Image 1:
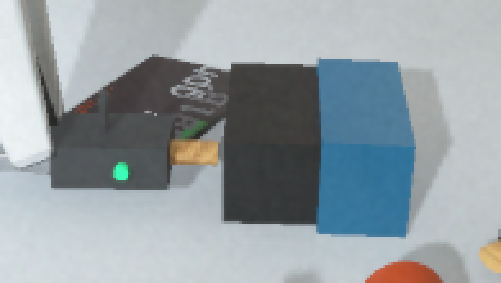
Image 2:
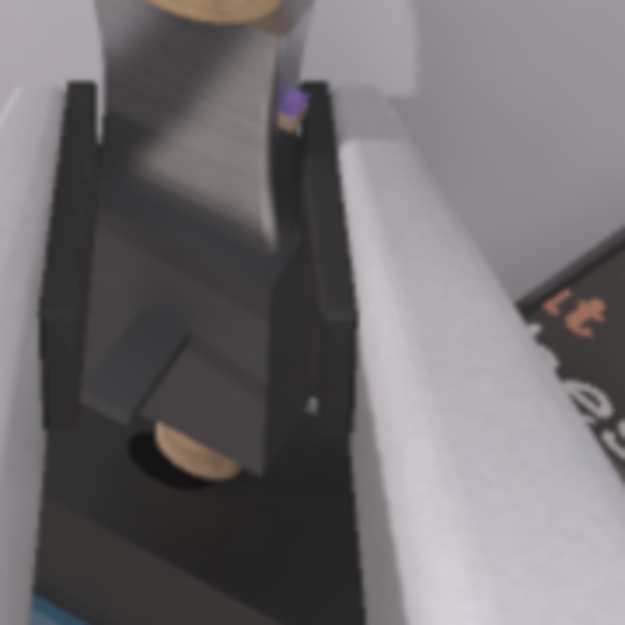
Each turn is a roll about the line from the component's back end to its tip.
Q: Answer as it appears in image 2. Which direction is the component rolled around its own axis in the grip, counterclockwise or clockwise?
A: Clockwise
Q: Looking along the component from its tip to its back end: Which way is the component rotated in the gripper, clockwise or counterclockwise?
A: Counterclockwise
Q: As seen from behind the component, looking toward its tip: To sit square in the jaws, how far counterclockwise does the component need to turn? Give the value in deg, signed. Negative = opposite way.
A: 30.3
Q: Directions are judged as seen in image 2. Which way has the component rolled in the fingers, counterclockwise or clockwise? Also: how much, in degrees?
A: Clockwise, 30.3°
